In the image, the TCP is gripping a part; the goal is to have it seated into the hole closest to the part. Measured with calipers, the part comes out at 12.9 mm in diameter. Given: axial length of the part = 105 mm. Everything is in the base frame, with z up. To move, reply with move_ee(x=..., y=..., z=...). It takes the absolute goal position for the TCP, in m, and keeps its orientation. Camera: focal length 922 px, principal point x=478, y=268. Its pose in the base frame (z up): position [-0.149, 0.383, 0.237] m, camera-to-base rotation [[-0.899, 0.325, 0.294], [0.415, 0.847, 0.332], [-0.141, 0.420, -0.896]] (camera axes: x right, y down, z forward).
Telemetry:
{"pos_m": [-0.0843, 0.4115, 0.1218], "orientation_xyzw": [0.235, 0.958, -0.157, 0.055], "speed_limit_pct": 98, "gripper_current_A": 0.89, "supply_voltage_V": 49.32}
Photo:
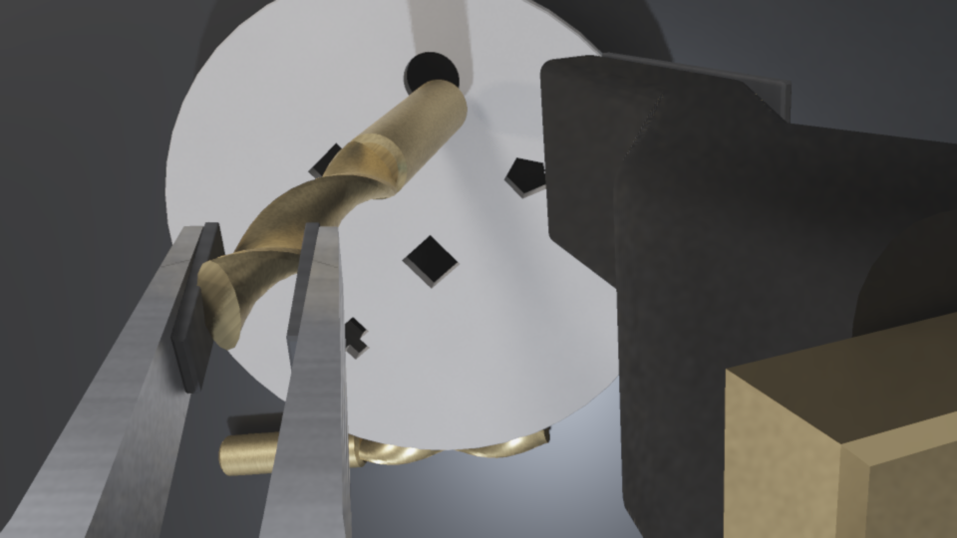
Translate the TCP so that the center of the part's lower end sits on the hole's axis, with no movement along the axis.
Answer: move_ee(x=-0.0829, y=0.4061, z=0.1218)
